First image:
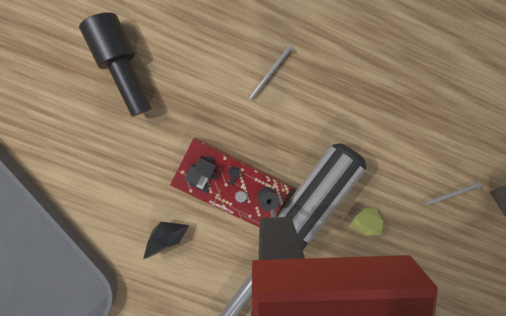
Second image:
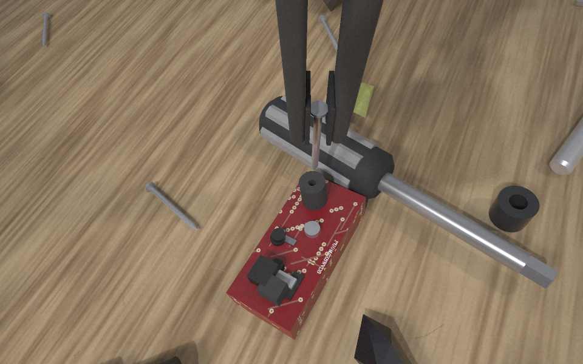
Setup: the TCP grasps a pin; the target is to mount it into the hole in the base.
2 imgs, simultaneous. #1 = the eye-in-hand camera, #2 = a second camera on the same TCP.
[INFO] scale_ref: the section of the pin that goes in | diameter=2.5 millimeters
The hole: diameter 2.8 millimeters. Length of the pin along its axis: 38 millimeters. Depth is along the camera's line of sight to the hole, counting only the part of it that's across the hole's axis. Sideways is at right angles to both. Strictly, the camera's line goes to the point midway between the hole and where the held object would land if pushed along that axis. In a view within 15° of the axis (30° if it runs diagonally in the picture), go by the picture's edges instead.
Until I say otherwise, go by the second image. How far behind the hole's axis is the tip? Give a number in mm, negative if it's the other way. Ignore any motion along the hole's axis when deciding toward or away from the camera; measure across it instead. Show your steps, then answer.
The second image: tip at (314, 169), hole at (312, 182)
The first image: tip at (272, 208), hole at (269, 202)
Let g be the gap along the axis, d the offset away from the second image's camera, and s the offset to the right in the second image
s ≈ 1.6 mm
In the second image it looks 4.6 mm out along the axis: 0.53 g + 0.85 d - 0.01 s = 4.6
In the first image it looks -0.2 mm across the axis (right is positive): 0.95 d - 0.33 s = -0.2
Solving: g = 8.2 mm, d = 0.3 mm
So: 0.3

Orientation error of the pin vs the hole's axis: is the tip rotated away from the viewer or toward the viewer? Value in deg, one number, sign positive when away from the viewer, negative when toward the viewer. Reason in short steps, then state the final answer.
If it were straight, the pin would be seen about 34° from end-on
It's seen about 28° from end-on
Its tail end leans 34 - 28 = 6° toward the viewer, so its tip points away from the viewer
So: 6

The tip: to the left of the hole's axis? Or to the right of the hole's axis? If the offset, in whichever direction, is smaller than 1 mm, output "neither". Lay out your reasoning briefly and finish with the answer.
Tip at (314, 169), hole at (312, 182)
Gap along the axis ≈ 8.1 mm
Pushed straight in, it lands at (315, 180)
Its miss has a component of 4.0 px to the right
Scale that way ≈ 2.52 px/mm
Offset = 4.0 / 2.52 = 1.6 mm
So: right

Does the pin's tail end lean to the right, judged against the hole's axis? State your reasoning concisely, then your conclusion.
Tip at (314, 169)
30 mm back along its center line: (317, 124)
If it were straight, that would be at (307, 117)
The difference has a component of 9.3 px to the right
At about 3.19 px/mm, that's 9.3 / 3.19 = 2.9 mm
Its tail end leans asin(2.9 / 30) = 6° that way, so its tip points to the left
So: yes
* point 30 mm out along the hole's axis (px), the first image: (278, 219)
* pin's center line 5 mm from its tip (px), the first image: (273, 212)
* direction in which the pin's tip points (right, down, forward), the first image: [0.01, -0.24, 0.97]
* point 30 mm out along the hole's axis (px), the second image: (304, 134)
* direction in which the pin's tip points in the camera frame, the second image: [0.02, 0.44, 0.90]
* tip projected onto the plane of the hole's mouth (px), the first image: (270, 204)
